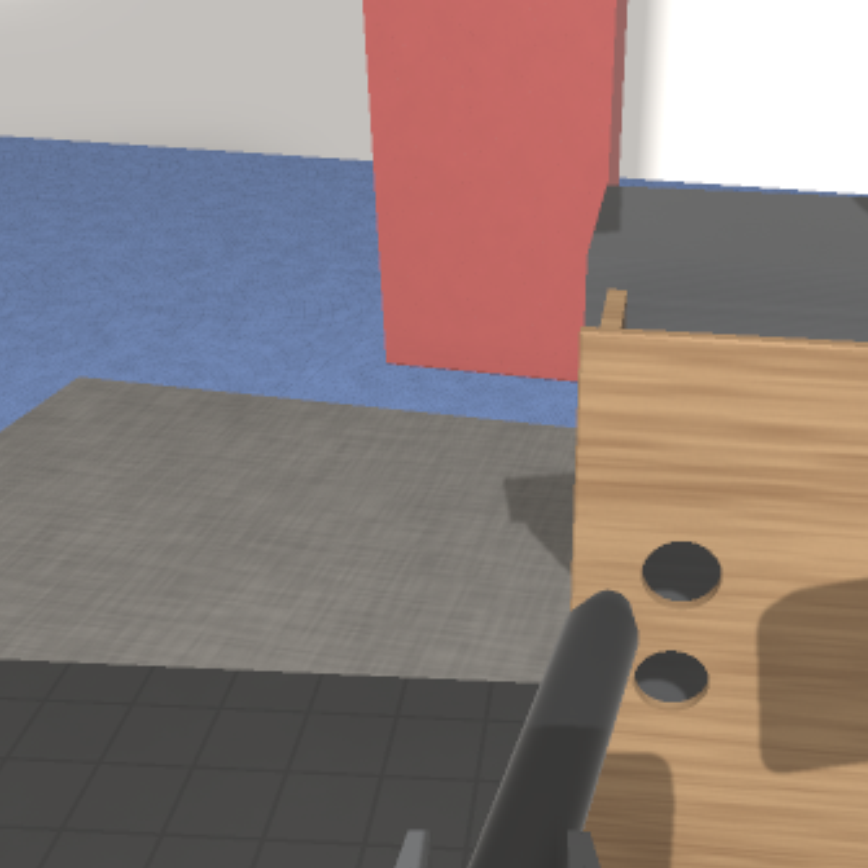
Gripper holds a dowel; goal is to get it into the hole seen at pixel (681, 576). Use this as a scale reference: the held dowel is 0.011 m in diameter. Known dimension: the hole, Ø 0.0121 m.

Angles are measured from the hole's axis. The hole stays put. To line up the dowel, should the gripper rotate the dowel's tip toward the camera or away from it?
Rotate the tip 2° away from the camera.

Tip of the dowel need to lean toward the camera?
No

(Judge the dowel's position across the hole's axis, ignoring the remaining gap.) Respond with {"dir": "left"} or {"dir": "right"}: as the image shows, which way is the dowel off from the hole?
{"dir": "left"}

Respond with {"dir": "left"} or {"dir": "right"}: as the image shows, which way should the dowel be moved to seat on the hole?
{"dir": "right"}

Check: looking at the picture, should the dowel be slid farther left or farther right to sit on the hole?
Farther right

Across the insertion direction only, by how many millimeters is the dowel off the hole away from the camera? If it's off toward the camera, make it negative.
+1.9 mm

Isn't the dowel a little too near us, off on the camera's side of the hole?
No

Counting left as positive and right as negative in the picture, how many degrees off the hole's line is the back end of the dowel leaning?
7°

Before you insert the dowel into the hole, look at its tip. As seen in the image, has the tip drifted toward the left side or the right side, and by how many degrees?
The right side, 7 degrees
